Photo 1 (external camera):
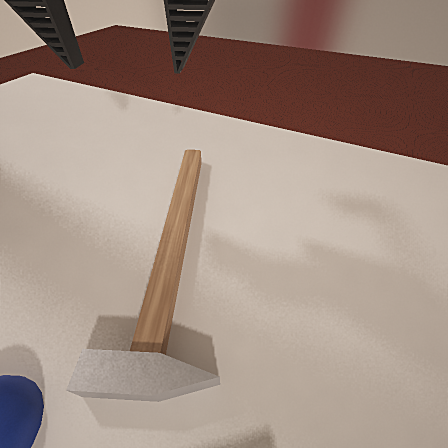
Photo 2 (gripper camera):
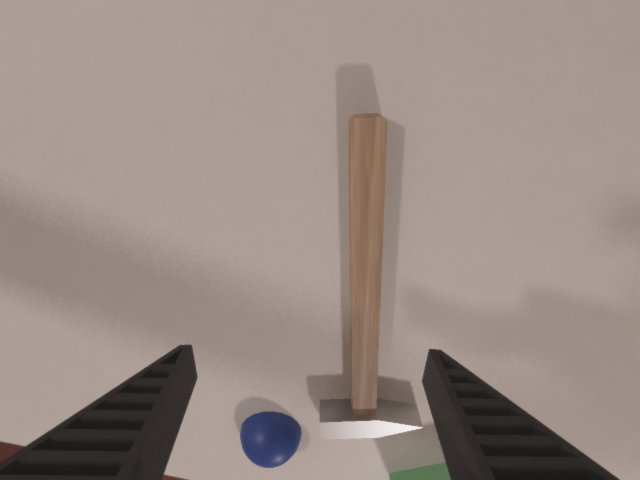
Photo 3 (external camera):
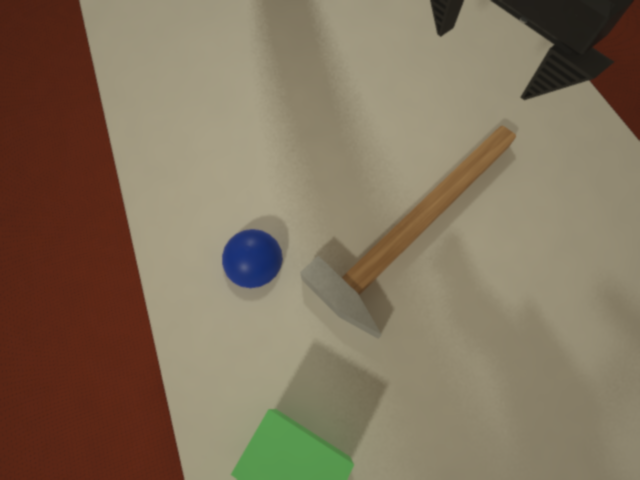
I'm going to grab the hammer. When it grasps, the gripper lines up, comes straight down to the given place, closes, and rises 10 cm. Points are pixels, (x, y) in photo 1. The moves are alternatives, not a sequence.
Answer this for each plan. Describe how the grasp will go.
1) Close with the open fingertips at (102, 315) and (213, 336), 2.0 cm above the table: The fingers miss it, and close on air.
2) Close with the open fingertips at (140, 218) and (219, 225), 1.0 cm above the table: It swings in the fingers, since they grip too far from its center of mass.
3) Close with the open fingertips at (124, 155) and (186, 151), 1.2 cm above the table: A finger hits the hammer on the way in.
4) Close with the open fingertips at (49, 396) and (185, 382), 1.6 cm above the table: A finger hits the hammer on the way in.
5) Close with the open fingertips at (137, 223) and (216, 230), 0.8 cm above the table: It swings in the fingers, since they grip too far from its center of mass.
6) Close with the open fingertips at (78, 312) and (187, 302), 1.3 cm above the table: It's held firmly, and lifts cleanly.
